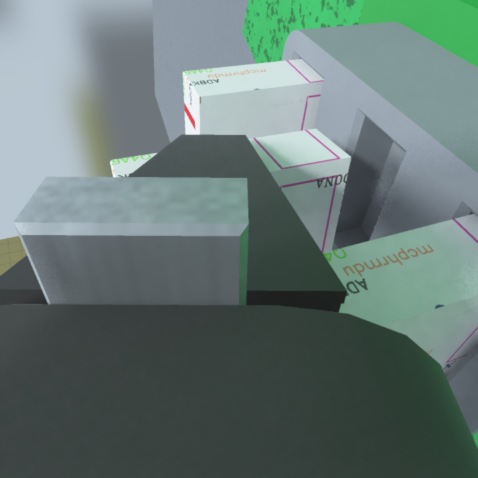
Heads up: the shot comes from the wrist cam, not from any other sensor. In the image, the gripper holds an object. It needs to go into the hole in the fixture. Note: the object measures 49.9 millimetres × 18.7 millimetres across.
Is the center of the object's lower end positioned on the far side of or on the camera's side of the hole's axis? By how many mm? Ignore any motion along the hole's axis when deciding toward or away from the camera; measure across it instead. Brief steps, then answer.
Leading end at (320, 214), hole at (354, 202)
Gap along the axis ≈ 13.9 mm
Pushed straight in, it lands at (358, 206)
Its miss has a component of 2.4 px towards the camera
Scale that way ≈ 1.75 px/mm
Offset = 2.4 / 1.75 = 1.4 mm
So: camera's side, 1.4 mm
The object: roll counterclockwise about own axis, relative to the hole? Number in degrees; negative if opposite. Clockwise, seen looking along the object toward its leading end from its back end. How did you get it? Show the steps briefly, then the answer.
Across its leading end, its midline runs from (310, 272) to (333, 141)
Matched to the hole, that would run from (306, 266) to (339, 147)
So it's rolled about 7° counterclockwise
So: 7
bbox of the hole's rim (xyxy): [324, 116, 399, 273]
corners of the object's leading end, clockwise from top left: (316, 128), (352, 156), (323, 290), (298, 255)
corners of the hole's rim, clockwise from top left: (359, 116), (399, 153), (351, 273), (324, 235)
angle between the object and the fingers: 69°
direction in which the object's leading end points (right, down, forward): [0.94, -0.21, 0.28]
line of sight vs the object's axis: 62°
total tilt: 0°
